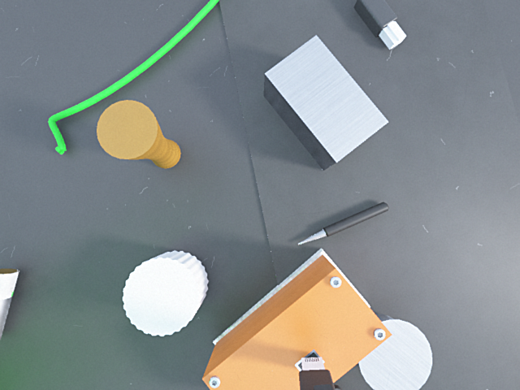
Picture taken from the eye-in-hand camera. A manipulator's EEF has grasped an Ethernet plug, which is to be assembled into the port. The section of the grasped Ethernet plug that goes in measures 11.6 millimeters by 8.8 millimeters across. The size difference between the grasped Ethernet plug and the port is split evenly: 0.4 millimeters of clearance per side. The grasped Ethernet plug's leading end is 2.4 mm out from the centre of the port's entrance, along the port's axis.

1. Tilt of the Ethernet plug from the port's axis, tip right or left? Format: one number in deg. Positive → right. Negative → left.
2.4
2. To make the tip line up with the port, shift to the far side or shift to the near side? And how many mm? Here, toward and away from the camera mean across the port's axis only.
Far side, 1 mm
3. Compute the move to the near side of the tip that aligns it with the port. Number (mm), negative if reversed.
-1
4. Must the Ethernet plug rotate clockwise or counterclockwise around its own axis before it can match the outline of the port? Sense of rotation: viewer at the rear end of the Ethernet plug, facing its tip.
Counterclockwise
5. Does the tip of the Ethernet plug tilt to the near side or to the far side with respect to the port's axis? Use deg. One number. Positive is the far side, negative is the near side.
5.0
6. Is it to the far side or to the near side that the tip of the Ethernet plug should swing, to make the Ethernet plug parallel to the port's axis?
Near side
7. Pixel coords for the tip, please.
[312, 363]
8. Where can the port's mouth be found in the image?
[309, 363]
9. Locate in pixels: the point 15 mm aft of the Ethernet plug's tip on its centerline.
[315, 381]
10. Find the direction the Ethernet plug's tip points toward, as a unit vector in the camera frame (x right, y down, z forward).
[0.11, 0.10, 0.99]
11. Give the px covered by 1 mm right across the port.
1.7
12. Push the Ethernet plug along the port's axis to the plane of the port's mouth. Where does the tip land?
[311, 360]
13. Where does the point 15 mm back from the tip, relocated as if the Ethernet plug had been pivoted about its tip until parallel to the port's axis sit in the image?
[317, 383]
